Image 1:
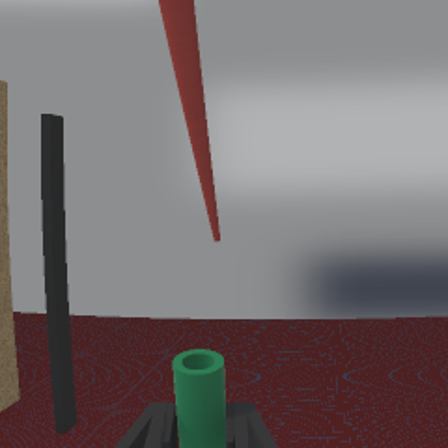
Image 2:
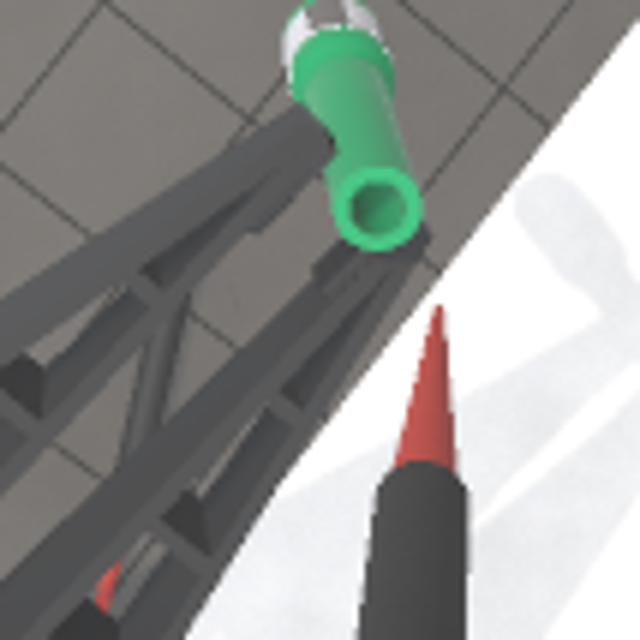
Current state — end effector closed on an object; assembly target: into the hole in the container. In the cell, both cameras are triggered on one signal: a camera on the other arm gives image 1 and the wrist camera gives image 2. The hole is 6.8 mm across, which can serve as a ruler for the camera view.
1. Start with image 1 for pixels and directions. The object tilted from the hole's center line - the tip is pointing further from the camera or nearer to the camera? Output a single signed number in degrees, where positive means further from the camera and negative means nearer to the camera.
+4.1

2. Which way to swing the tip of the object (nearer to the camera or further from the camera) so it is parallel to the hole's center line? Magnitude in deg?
4.1° nearer

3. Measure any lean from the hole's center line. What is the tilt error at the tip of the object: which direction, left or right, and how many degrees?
Right, 7.7°

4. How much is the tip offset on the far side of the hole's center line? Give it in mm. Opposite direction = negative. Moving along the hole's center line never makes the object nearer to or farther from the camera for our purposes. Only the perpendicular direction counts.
+1

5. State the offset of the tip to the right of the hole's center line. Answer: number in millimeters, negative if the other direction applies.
+5

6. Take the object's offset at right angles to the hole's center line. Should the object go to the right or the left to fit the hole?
It should go to the left.
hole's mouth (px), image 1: (198, 361)
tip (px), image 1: (217, 240)
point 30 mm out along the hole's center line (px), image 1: (191, 222)
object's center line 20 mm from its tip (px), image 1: (199, 140)
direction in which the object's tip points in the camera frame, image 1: [0.14, 0.94, 0.31]
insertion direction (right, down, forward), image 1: [0.01, 0.97, 0.23]
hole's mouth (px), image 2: (377, 208)
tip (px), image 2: (438, 310)
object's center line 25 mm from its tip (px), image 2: (431, 399)
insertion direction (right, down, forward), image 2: [-0.18, -0.22, 0.96]
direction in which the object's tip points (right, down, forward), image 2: [-0.03, -0.18, 0.98]
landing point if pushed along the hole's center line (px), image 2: (412, 229)
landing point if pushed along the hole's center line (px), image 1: (221, 358)

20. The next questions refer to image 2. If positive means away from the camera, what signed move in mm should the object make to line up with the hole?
-4 mm

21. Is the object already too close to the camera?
No
